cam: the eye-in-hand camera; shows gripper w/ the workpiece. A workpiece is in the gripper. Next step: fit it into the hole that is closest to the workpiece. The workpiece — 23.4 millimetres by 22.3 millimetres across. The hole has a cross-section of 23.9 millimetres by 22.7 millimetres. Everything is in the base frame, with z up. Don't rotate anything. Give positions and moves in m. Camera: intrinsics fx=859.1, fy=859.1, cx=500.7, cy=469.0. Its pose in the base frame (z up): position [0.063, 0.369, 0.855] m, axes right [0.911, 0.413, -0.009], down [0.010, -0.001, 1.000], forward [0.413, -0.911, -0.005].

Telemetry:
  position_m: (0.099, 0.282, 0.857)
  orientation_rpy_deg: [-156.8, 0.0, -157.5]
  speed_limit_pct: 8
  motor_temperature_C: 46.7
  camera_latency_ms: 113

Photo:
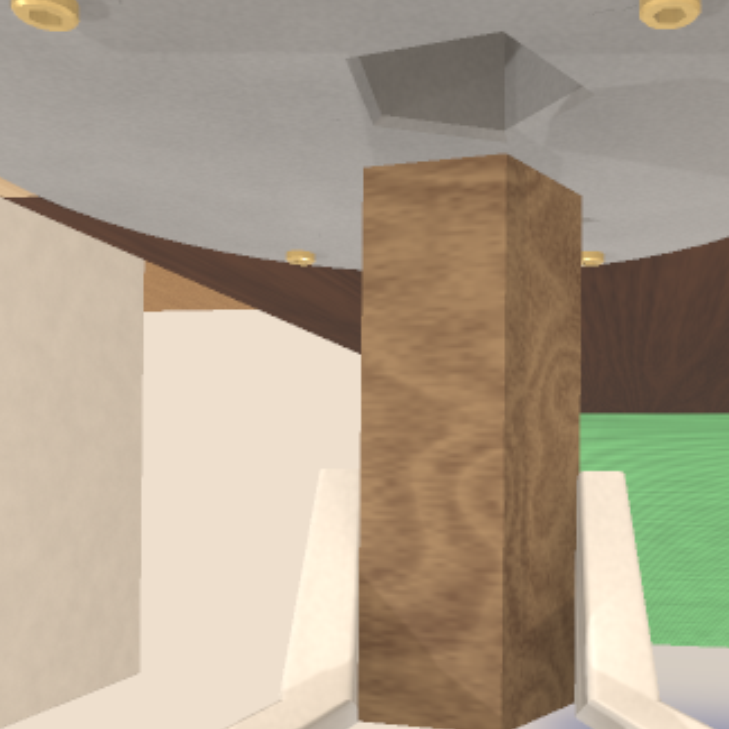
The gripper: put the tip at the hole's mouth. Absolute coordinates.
(0.099, 0.282, 0.847)

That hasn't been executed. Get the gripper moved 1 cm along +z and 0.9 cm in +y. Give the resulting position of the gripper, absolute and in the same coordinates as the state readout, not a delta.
(0.099, 0.291, 0.867)
